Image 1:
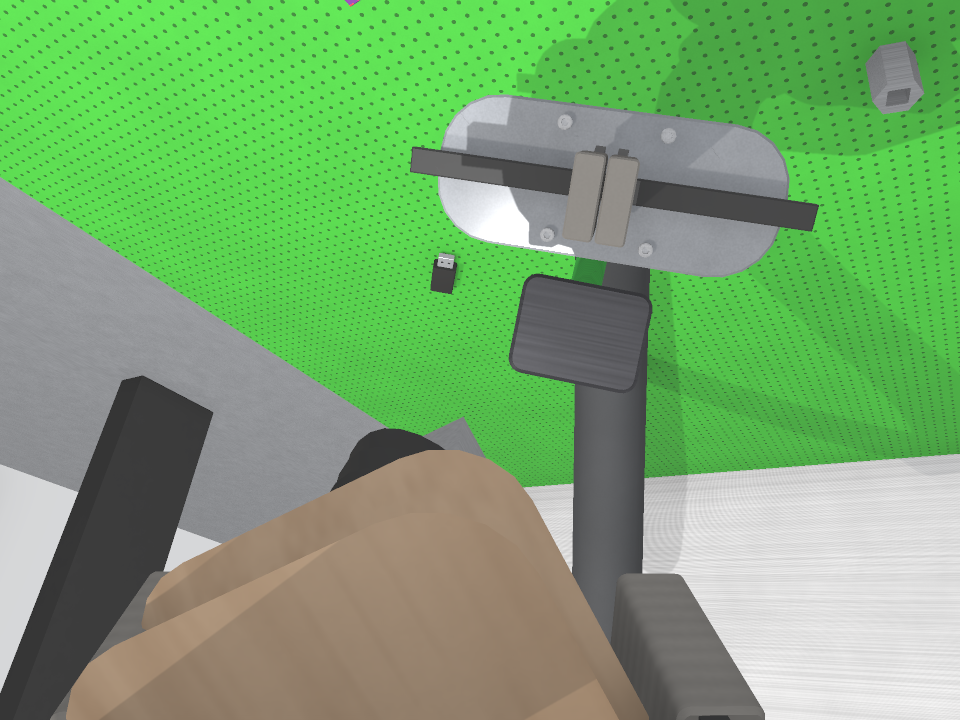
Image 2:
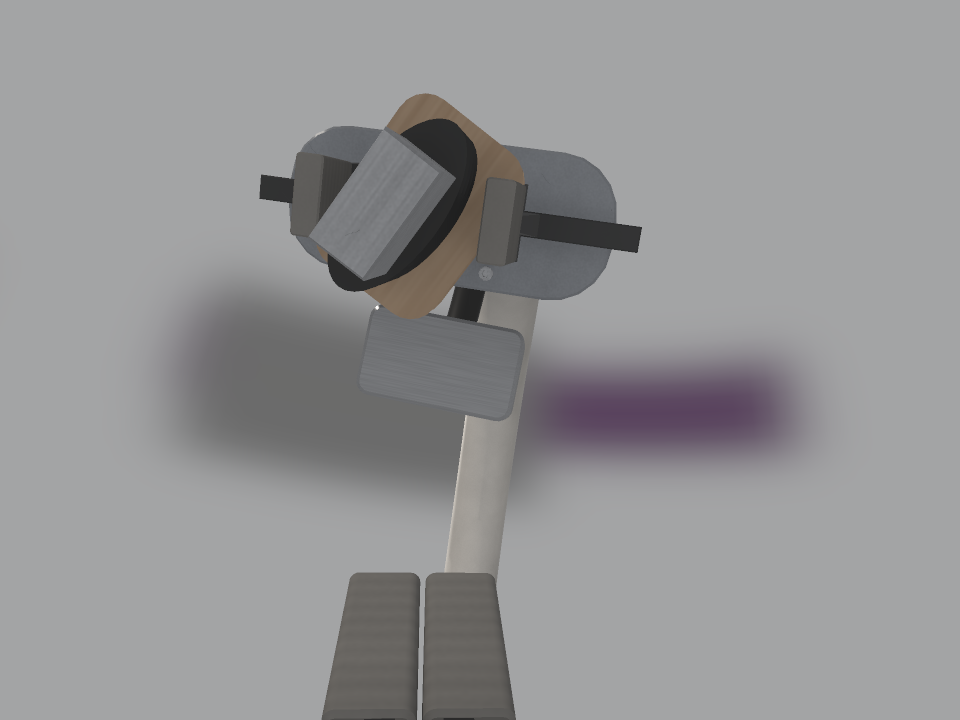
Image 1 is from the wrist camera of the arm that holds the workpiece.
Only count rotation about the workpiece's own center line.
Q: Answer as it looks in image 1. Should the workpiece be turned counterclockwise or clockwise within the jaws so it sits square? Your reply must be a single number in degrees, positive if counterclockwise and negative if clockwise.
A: -30
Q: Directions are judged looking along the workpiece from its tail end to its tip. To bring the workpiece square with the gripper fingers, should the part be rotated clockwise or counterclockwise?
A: clockwise
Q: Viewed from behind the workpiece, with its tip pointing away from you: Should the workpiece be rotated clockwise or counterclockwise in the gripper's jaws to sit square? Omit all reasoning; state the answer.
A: clockwise
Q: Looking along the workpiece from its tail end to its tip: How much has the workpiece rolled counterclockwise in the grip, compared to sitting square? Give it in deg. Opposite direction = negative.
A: 30
